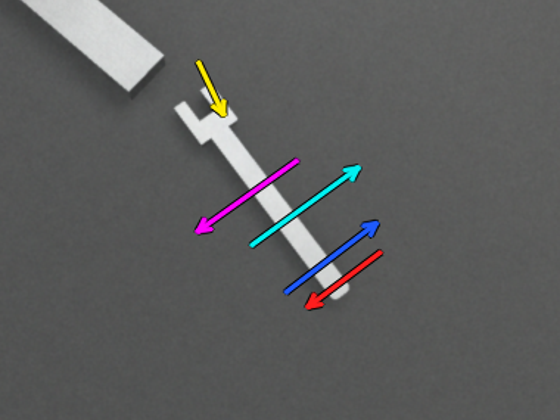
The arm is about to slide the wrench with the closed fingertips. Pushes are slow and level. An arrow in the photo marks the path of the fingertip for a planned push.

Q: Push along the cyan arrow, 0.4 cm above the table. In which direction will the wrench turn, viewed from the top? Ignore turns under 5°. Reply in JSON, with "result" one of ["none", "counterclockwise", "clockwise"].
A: {"result": "counterclockwise"}
